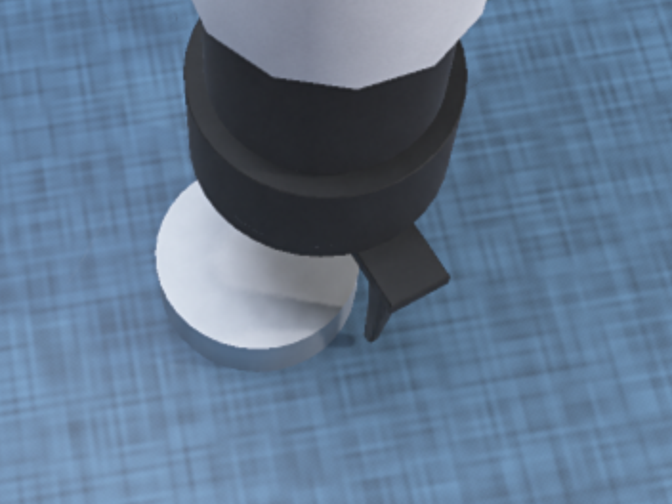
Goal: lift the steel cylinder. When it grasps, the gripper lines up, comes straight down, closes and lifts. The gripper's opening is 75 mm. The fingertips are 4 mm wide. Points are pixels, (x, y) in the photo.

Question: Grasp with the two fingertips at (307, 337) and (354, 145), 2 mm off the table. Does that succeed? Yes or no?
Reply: No
